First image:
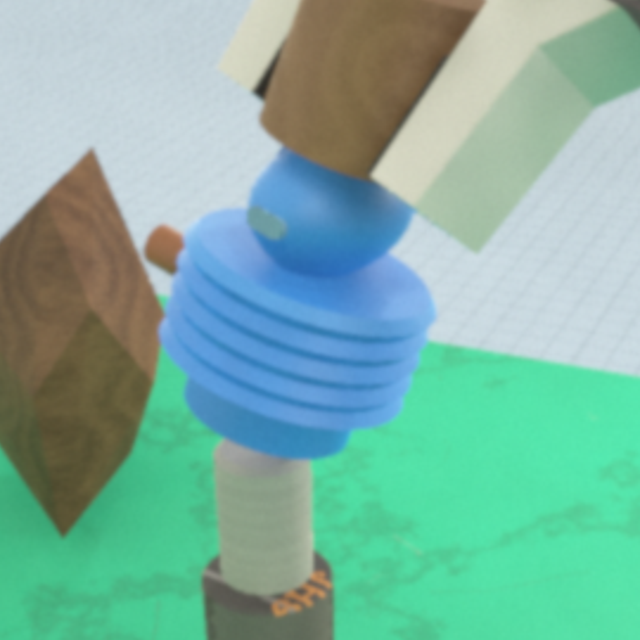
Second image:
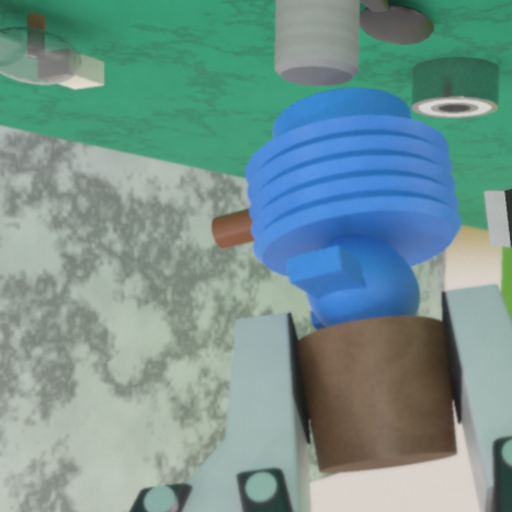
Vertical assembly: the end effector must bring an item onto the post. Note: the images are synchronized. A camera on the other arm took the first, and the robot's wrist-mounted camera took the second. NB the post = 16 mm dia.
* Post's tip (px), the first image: [261, 446]
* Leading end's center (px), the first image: [266, 414]
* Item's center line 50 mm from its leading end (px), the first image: [369, 94]
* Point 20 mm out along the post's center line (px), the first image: [256, 332]
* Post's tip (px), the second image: [316, 76]
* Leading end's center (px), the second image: [341, 124]
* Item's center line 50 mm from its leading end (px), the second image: [376, 377]
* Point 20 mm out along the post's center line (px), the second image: [314, 182]
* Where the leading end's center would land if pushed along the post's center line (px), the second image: [342, 79]
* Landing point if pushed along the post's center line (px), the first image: [268, 462]
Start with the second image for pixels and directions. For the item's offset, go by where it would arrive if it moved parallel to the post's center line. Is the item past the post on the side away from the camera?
Yes
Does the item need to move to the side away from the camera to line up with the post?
No
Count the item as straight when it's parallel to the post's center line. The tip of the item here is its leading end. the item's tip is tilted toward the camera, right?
no
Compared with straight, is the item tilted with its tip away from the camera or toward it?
It's tilted with its tip away from the camera.
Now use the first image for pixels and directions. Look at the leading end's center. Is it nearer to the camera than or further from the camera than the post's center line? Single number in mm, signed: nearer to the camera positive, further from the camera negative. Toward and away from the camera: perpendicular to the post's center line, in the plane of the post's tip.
5.3
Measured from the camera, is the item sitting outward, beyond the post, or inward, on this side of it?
Inward
